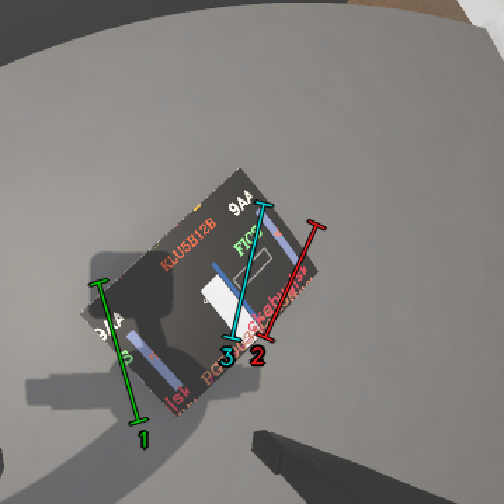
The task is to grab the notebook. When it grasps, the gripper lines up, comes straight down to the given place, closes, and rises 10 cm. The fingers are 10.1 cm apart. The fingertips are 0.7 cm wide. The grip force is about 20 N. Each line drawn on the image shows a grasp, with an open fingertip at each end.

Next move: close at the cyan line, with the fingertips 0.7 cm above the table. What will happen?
A finger hits the notebook on the way in.
